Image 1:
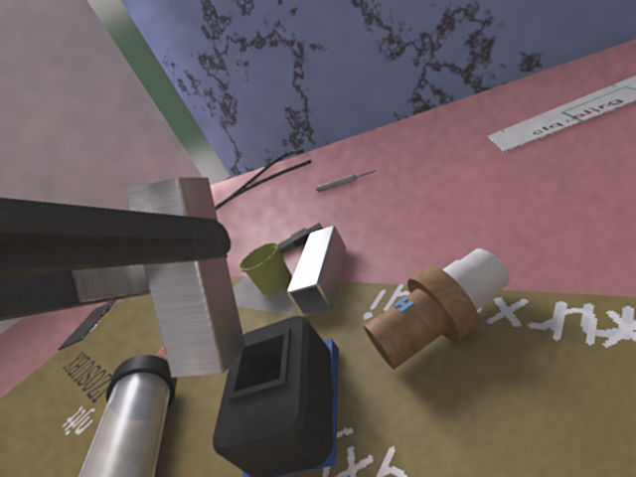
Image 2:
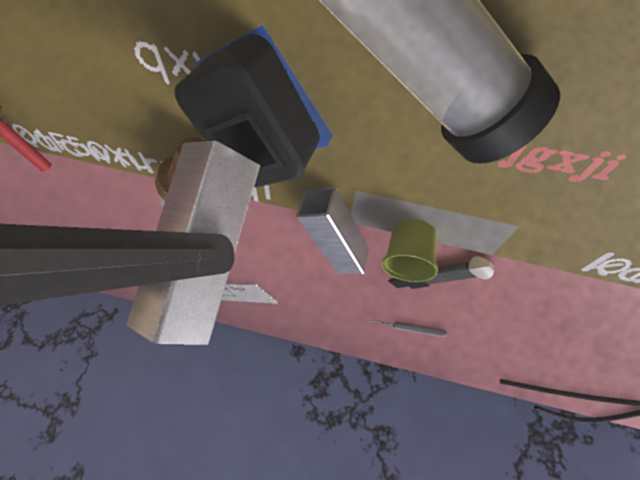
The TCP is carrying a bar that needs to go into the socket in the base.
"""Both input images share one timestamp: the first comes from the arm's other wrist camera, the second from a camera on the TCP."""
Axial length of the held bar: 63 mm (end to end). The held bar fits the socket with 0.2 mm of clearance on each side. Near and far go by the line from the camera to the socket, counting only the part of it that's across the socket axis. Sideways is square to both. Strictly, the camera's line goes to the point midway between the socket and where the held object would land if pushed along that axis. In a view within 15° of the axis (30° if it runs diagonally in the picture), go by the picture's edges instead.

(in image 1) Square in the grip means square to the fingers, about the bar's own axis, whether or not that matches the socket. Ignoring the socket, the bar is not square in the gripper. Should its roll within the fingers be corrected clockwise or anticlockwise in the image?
Clockwise
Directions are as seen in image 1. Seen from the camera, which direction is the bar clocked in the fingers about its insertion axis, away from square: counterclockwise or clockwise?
counterclockwise
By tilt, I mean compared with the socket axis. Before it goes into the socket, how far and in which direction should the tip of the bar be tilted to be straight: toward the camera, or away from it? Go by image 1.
10.8° away from the camera
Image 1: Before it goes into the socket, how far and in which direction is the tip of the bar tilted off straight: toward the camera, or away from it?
10.8° toward the camera
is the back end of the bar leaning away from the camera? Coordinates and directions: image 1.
yes
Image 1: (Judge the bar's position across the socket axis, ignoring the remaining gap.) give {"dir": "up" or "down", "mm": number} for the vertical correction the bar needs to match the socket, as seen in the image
{"dir": "up", "mm": 11.4}
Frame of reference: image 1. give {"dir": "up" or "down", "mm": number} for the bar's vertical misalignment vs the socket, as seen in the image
{"dir": "down", "mm": 11.4}
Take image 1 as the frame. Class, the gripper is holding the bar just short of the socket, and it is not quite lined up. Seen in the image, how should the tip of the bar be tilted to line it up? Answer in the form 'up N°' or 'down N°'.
up 29.3°
